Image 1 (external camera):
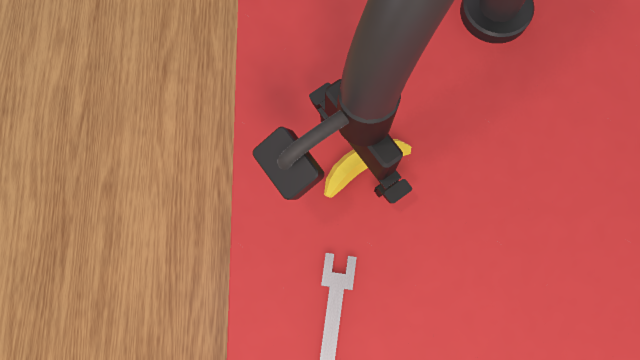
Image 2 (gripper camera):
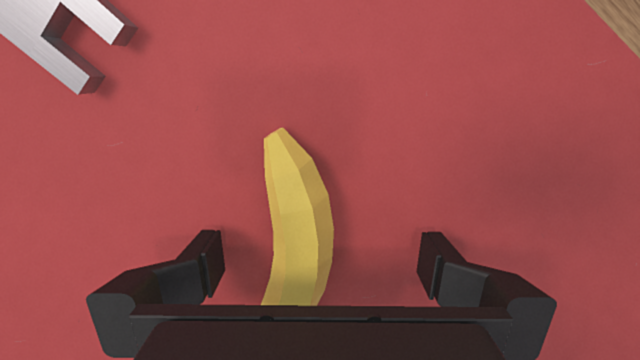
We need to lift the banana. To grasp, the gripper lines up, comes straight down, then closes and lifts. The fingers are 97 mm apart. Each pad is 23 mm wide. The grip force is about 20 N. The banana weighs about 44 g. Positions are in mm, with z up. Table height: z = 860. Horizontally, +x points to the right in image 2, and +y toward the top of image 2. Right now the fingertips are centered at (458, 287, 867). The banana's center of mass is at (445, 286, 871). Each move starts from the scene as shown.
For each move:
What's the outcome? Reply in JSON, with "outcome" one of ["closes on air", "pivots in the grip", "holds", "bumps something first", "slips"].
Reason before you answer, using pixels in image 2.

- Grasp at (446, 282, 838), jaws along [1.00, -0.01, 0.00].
Open fingertips: (220, 227) and (383, 228)
Their height above the table: -22 mm
Way in: a finger hits the table at (392, 268).
Answer: {"outcome": "bumps something first"}

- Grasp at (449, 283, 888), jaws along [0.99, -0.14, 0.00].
Open fingertips: (187, 273) and (408, 298)
Their height above the table: 28 mm
Way in: clear.
Between the pads: nothing. They close 4 mm short of it.
Answer: {"outcome": "closes on air"}
